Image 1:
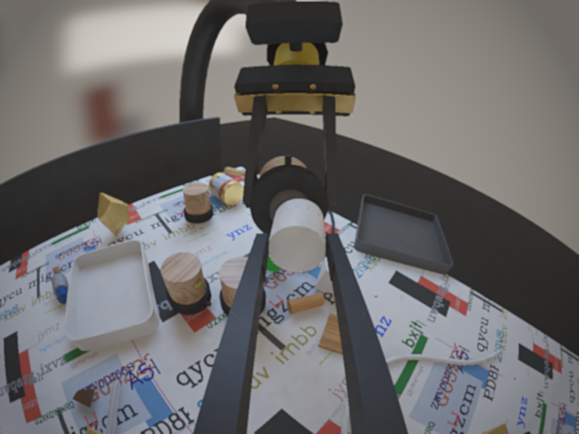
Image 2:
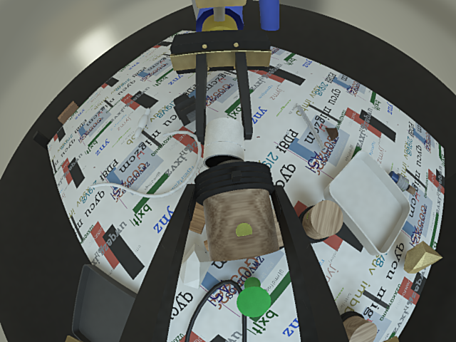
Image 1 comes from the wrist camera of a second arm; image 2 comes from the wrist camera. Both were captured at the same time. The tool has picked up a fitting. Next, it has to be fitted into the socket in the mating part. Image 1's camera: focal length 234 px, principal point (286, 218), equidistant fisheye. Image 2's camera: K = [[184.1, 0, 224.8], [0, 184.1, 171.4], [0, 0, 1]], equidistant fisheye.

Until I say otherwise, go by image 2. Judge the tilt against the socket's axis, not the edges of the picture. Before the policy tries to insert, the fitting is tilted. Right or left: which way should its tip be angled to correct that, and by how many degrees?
Right, 9 degrees
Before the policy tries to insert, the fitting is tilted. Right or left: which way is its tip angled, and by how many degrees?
Left, 9 degrees
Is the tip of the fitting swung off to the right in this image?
No.
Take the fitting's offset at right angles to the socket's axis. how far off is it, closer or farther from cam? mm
closer, 2.5 mm
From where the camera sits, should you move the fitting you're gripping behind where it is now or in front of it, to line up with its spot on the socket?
Behind
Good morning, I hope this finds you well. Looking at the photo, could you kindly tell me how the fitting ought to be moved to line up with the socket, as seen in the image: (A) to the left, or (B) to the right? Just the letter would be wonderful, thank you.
A
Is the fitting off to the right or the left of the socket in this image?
The right
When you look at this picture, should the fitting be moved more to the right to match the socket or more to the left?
left
